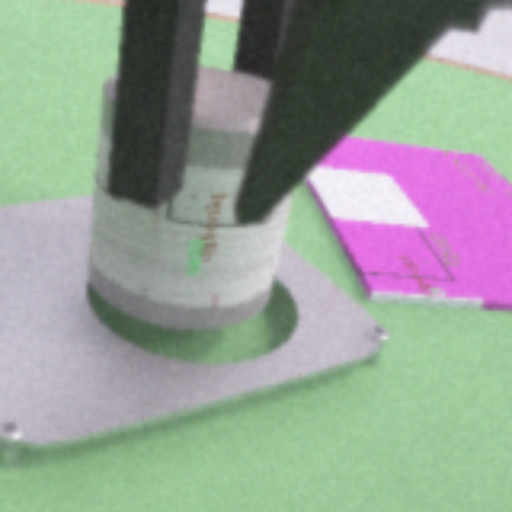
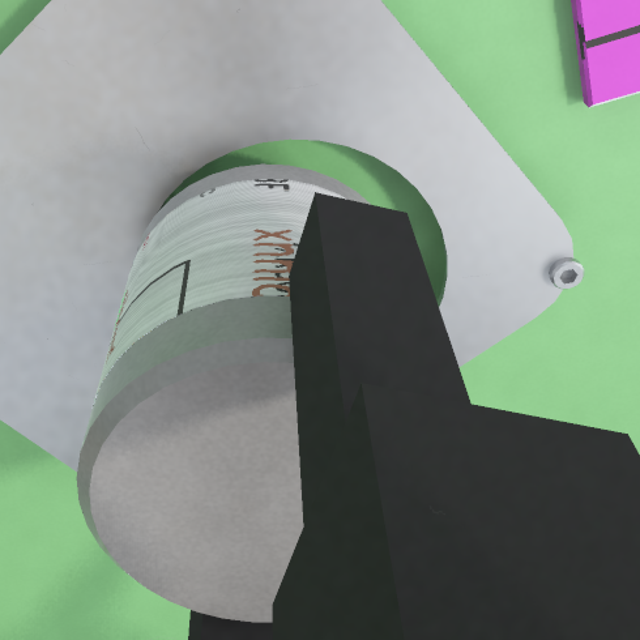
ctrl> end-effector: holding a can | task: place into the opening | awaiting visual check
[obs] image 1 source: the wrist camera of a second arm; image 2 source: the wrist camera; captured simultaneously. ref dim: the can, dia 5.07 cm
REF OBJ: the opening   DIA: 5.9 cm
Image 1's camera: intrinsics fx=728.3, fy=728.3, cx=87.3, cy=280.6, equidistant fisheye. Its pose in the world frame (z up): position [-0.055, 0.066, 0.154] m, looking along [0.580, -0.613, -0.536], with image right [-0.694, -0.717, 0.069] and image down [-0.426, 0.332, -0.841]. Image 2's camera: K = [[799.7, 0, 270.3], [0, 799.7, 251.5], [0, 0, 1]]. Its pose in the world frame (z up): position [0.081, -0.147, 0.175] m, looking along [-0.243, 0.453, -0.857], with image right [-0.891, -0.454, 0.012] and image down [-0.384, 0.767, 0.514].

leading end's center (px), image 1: [178, 281]
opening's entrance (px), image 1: [193, 296]
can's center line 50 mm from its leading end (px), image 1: [204, 106]
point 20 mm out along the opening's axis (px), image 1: [204, 232]
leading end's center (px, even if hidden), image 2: [267, 283]
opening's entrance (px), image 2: [293, 281]
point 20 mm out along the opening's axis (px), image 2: [298, 345]
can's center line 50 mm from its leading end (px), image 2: [270, 479]
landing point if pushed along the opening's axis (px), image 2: [267, 276]
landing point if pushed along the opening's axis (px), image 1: [176, 289]

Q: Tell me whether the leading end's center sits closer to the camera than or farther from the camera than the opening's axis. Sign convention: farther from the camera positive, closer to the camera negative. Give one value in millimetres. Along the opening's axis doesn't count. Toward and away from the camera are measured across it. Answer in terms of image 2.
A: -1

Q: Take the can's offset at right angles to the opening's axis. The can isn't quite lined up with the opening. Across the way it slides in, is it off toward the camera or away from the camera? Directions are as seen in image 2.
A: toward

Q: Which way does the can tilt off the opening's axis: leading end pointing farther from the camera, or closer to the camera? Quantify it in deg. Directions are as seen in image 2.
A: farther, 1°
